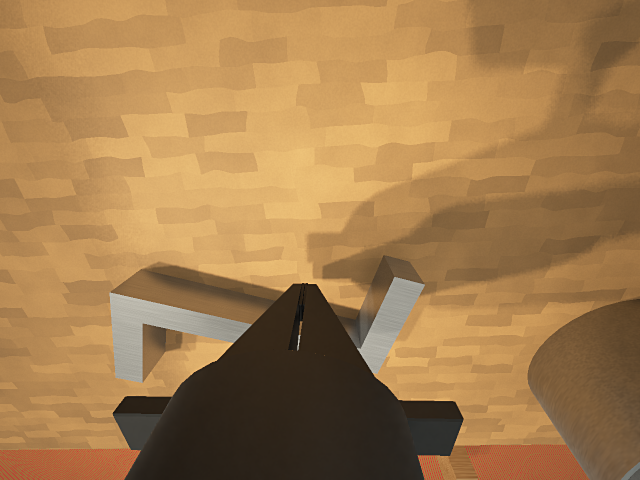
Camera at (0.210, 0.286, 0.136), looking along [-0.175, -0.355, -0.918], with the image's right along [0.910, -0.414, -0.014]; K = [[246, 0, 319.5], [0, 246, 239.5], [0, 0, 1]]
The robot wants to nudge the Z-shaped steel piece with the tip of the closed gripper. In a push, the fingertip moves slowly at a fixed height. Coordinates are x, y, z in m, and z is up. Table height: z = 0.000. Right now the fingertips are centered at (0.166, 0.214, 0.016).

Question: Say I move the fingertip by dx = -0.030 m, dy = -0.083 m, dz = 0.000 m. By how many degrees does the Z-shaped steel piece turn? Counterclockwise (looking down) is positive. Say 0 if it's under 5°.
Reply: -31

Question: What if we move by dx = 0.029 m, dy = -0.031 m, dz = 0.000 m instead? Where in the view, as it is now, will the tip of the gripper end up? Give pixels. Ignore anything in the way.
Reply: (370, 313)

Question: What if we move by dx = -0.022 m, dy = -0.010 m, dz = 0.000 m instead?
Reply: (280, 315)
